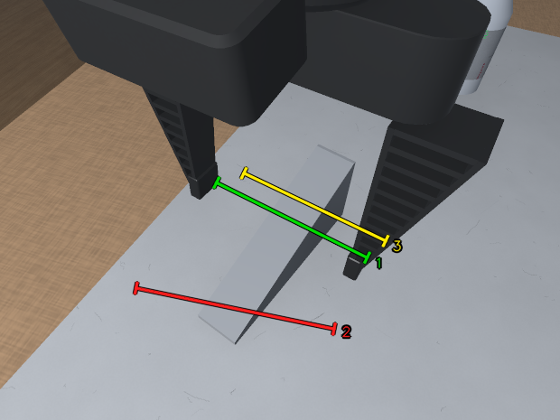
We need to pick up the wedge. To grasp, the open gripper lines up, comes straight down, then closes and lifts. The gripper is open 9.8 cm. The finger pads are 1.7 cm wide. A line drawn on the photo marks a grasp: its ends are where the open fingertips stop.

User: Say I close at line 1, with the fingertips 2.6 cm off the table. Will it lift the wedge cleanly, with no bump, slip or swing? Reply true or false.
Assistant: true
